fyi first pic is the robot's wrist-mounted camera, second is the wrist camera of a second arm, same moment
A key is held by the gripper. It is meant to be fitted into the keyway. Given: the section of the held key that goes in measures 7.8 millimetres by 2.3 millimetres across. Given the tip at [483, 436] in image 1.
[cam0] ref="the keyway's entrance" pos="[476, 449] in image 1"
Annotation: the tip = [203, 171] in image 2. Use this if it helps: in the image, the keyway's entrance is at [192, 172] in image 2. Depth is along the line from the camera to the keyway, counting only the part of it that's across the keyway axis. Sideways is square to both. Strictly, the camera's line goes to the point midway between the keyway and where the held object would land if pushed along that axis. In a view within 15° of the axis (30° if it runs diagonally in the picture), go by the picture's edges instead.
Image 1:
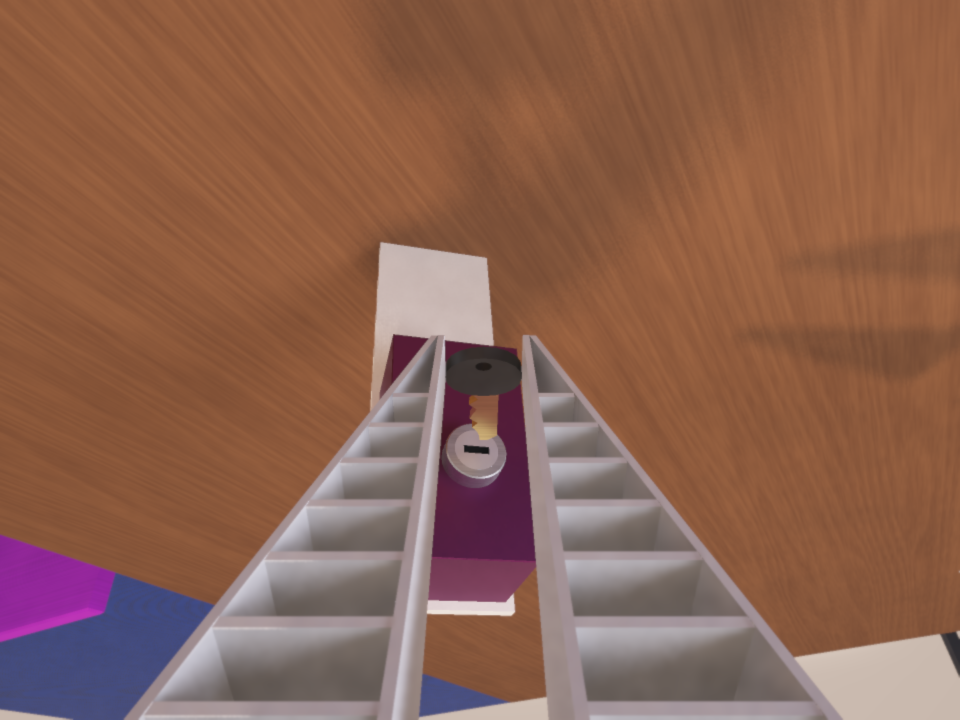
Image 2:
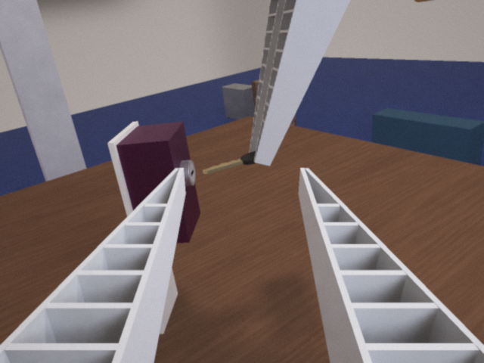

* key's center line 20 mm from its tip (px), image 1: [483, 406]
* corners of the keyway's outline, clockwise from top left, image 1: [463, 445], [489, 447], [489, 454], [463, 452]
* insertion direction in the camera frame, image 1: [-0.25, 0.60, 0.76]
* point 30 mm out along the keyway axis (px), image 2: [232, 169]
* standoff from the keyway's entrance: 8 mm
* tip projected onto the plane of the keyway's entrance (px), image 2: [192, 172]
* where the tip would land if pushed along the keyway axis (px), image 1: [477, 449]
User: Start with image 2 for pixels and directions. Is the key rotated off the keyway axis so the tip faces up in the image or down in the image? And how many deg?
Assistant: 11.2 degrees down
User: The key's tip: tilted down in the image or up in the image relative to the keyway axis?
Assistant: down
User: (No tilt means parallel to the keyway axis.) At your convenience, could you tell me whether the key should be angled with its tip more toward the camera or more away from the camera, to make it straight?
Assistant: Away
